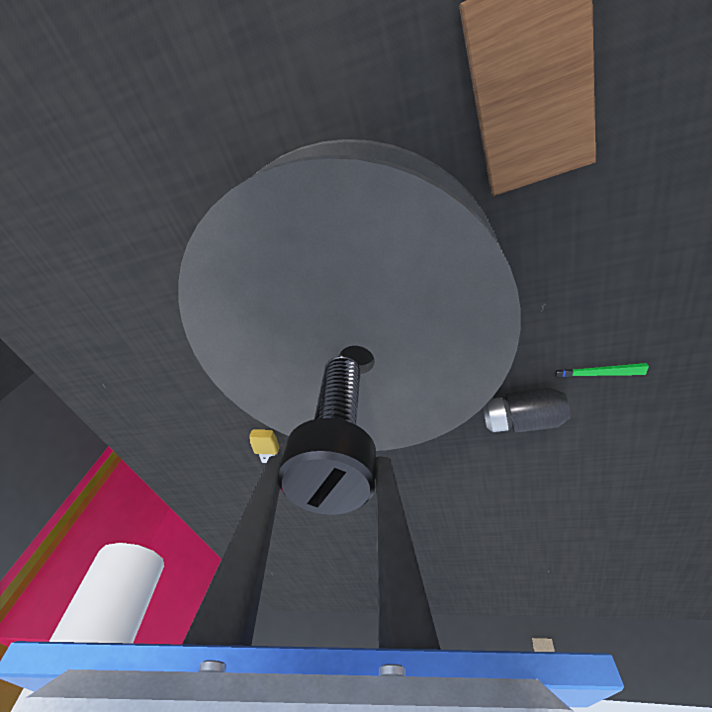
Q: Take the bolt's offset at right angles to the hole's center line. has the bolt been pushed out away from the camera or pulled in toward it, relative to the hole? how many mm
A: pushed out away from the camera, 1 mm

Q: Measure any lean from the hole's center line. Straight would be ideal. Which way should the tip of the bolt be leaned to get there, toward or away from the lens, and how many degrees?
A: Toward the lens, 3°

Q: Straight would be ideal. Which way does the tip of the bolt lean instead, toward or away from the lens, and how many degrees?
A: Away from the lens, 3°

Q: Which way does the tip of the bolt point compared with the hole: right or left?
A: Left

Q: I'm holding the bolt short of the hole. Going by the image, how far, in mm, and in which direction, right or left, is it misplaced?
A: 5 mm, left

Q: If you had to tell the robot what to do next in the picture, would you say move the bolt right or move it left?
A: I'd say move it right.

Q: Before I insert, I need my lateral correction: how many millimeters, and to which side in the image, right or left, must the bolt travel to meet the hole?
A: 5 mm, right
